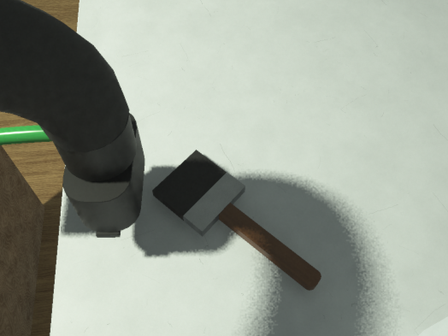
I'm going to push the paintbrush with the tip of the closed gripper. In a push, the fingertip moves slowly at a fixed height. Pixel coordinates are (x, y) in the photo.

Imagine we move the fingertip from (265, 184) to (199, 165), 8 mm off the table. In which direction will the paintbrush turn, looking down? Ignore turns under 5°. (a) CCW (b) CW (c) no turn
a

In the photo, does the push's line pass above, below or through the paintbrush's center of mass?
Above it

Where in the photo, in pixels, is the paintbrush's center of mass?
(221, 208)
